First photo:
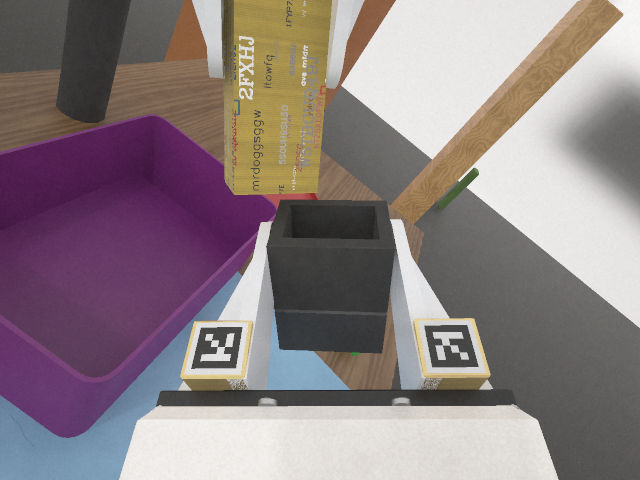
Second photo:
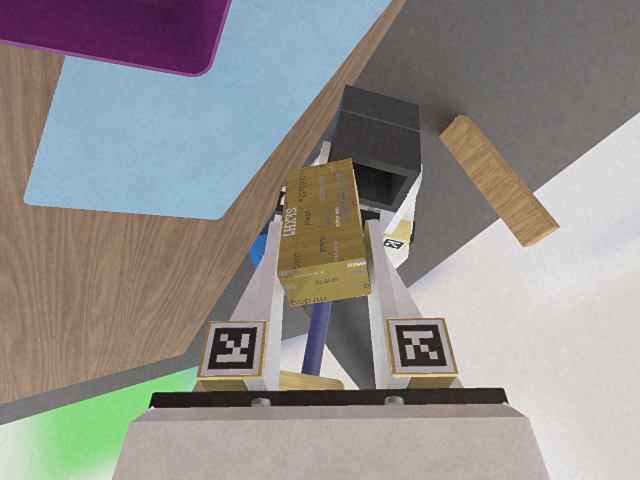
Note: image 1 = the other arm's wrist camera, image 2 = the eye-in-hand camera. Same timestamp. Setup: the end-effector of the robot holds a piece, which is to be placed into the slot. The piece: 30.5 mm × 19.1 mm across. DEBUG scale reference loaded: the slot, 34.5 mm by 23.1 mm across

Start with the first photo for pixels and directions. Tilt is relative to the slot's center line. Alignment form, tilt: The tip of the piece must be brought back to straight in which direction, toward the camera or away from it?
The tip must be brought back 13° away from the camera.

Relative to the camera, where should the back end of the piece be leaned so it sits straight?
Toward the camera

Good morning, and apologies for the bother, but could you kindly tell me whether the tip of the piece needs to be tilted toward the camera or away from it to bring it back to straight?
Away

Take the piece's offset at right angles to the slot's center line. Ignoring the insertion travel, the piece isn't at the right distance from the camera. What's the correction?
Bring it closer to the camera.

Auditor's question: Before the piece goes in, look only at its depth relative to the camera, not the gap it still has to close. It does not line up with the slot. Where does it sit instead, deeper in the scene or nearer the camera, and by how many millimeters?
Deeper in the scene, 8.1 mm

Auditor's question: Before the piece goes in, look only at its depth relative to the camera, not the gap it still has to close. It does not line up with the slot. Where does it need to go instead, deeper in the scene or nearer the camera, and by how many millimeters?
Nearer the camera, 8.1 mm

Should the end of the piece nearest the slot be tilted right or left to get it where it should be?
right

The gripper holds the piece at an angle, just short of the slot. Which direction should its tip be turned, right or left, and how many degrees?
Right, 7 degrees

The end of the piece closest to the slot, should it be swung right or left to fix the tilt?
It should be swung right.

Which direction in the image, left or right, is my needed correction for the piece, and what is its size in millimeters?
Right, 22.5 mm
